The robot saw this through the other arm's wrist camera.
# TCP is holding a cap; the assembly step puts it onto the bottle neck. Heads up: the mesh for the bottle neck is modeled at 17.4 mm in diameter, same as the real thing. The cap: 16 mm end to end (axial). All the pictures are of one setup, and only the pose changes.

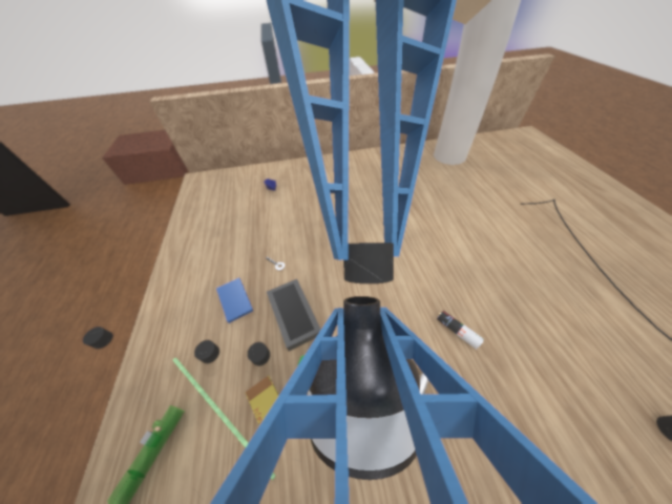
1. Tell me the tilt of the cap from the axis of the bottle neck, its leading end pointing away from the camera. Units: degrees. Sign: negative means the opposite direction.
0.0
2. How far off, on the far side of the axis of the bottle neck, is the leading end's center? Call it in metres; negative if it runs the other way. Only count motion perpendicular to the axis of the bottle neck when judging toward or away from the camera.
-0.0049
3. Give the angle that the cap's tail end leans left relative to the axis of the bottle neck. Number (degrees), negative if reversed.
0.0
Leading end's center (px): (368, 279)
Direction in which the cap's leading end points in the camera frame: [0.02, 1.00, 0.07]

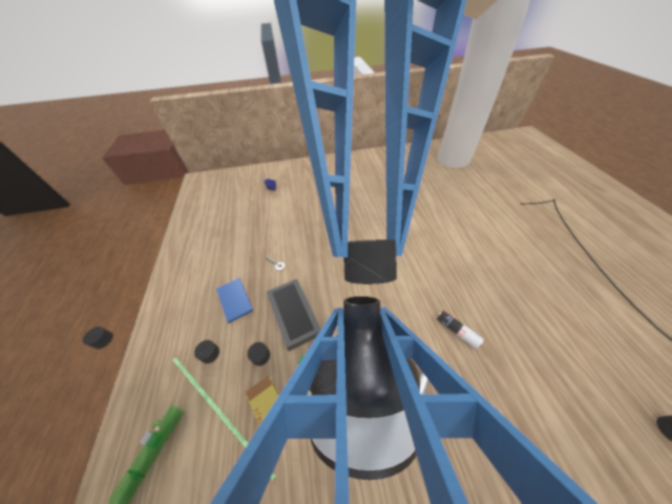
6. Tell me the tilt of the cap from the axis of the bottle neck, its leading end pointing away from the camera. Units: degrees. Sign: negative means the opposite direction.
1.0
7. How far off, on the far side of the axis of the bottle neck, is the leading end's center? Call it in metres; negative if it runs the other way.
-0.0105
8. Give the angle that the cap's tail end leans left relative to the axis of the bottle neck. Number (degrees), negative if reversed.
1.7
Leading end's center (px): (370, 278)
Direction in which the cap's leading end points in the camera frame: [0.05, 1.00, 0.08]

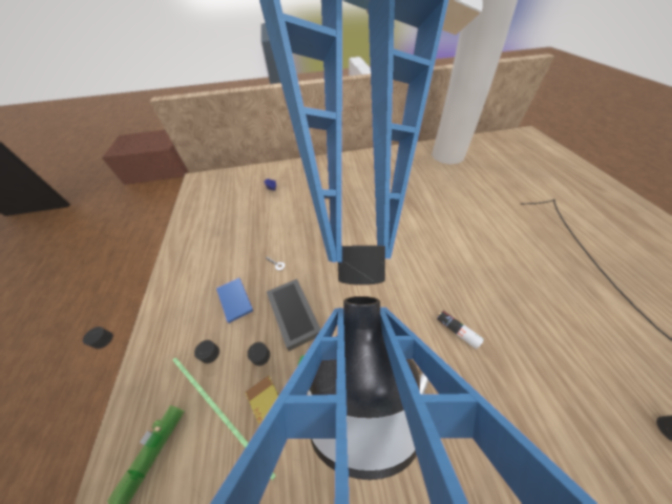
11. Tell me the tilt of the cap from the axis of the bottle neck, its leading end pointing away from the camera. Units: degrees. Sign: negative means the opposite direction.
0.0
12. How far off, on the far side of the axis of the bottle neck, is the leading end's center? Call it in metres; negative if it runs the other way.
0.0000
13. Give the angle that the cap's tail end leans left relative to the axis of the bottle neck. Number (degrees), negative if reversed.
0.0
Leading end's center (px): (361, 280)
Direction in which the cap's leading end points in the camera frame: [0.02, 1.00, 0.07]

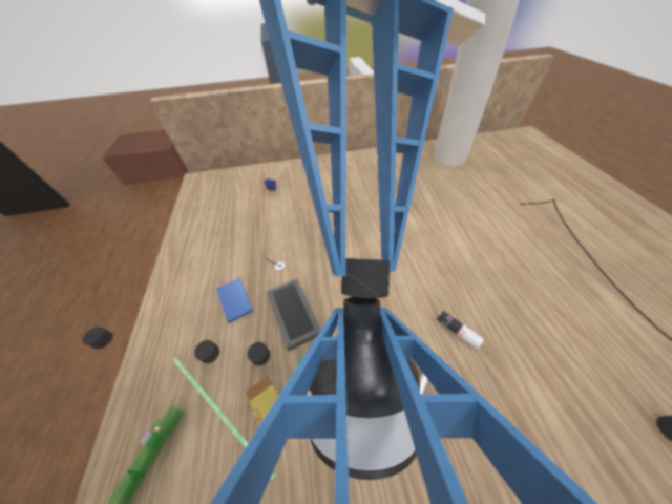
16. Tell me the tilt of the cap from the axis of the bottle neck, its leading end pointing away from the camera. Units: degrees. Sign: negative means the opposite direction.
-4.4
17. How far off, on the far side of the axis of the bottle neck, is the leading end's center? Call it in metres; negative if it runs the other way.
-0.0013
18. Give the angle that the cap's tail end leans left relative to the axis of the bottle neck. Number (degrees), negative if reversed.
-3.2
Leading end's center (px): (364, 294)
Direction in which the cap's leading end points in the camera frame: [-0.04, 1.00, -0.01]

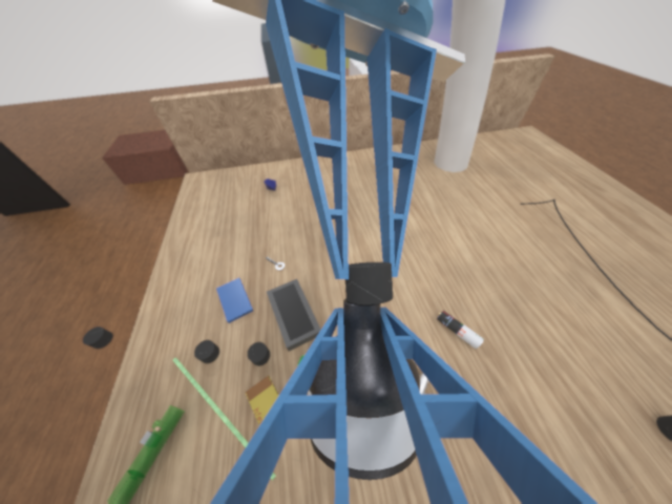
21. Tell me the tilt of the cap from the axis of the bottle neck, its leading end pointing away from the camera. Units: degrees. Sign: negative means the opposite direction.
-0.1
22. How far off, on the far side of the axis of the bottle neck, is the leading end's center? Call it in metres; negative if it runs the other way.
0.0008
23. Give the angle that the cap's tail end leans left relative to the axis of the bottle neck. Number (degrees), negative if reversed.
2.7
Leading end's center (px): (369, 298)
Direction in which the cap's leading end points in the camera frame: [0.07, 1.00, 0.06]
